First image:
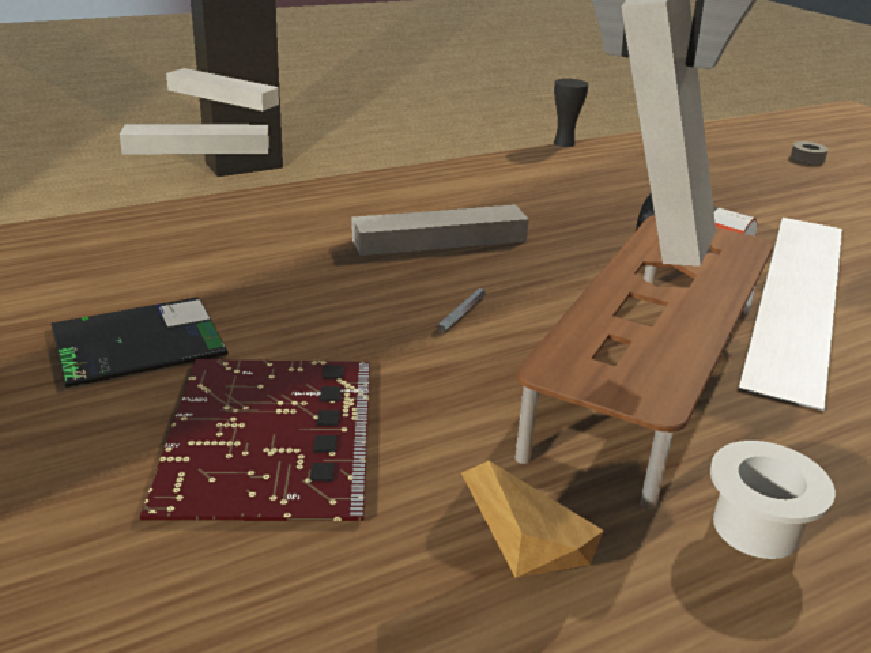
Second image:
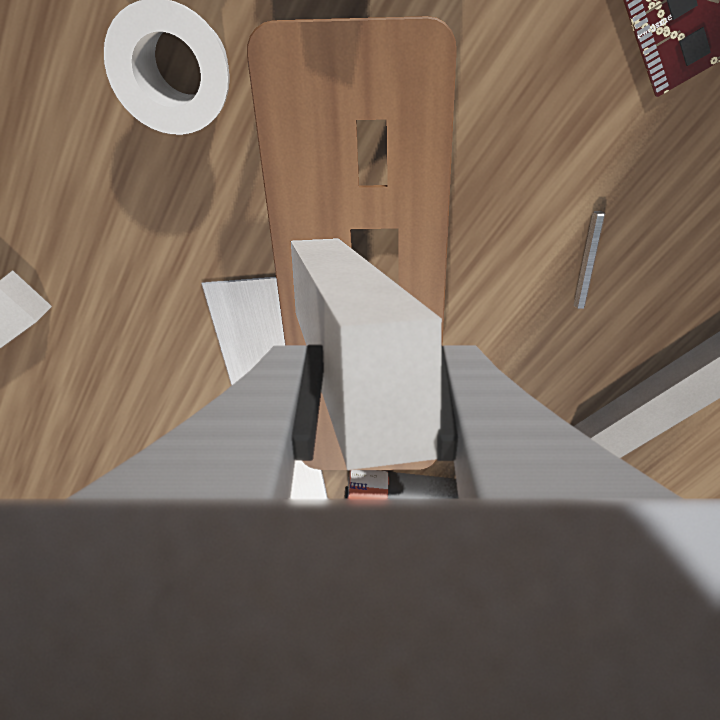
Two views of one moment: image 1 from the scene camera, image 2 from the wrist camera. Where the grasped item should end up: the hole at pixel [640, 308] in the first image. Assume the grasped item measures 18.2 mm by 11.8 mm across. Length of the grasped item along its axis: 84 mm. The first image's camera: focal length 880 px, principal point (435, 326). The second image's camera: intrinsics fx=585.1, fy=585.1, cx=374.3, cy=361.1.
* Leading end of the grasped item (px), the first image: (689, 247)
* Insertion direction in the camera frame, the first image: [-0.04, 0.86, 0.51]
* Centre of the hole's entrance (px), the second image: (375, 261)
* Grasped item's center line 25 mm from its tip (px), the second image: (329, 296)
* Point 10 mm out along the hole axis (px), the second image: (374, 275)
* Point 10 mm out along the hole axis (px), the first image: (645, 283)
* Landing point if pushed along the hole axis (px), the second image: (327, 229)
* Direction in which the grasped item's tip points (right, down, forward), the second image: [-0.20, -0.31, 0.93]
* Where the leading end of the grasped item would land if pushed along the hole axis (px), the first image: (671, 332)
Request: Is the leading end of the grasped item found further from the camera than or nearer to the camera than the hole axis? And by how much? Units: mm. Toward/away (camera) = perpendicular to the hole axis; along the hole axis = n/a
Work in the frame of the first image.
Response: 12.9 mm nearer
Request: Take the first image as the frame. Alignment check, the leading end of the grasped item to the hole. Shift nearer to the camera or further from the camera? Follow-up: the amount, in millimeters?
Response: 12.9 mm further
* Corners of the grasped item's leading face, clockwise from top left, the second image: (290, 240), (338, 238), (341, 309), (295, 313)
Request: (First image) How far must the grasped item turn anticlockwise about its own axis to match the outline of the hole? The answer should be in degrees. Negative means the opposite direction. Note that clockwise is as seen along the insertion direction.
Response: 1.4
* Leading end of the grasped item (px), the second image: (316, 276)
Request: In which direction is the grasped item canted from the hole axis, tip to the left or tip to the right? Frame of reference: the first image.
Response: Right
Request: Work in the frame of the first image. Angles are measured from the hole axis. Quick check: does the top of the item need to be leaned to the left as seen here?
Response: No.
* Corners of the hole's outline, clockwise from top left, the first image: (630, 291), (669, 302), (652, 327), (611, 315)
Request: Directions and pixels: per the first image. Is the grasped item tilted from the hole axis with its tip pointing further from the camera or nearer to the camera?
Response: Further
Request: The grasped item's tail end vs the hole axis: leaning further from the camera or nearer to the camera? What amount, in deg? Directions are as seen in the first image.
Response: 12.9 degrees nearer
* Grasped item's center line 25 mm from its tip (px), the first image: (680, 180)
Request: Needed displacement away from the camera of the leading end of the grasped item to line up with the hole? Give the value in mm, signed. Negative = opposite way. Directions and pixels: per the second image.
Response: 8.0
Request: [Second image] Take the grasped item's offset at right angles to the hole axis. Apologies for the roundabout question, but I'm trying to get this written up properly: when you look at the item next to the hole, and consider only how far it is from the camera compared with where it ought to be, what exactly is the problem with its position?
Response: It's too close to the camera
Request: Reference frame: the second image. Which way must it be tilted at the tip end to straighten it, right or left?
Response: right
